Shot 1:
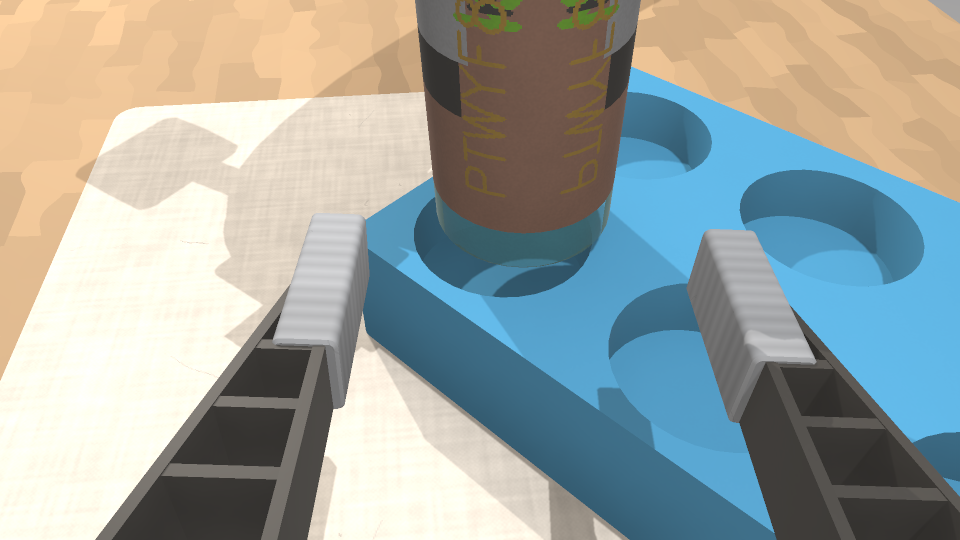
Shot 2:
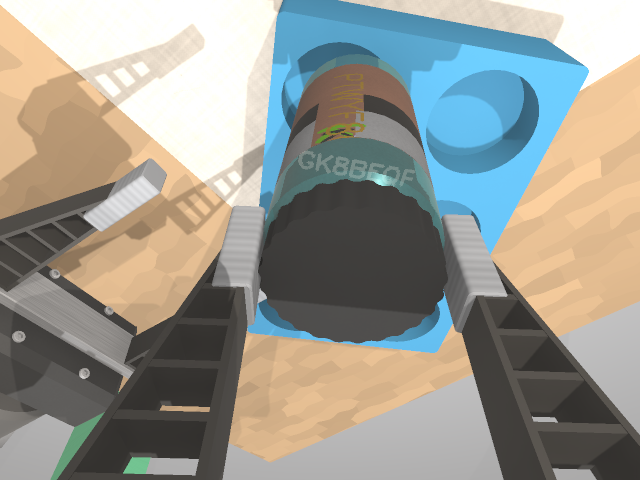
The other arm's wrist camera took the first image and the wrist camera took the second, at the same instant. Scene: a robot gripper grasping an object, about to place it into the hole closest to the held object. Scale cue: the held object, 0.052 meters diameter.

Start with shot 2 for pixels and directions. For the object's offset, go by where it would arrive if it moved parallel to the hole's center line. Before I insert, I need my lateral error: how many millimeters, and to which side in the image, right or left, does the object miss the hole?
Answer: 7 mm, right

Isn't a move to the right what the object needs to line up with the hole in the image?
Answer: No

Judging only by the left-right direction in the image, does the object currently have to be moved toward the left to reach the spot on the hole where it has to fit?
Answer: Yes

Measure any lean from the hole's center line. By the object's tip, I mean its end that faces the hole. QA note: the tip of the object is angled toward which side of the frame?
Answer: Right

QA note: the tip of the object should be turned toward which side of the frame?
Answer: Left

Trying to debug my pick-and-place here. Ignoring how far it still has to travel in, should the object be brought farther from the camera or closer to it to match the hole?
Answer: Closer
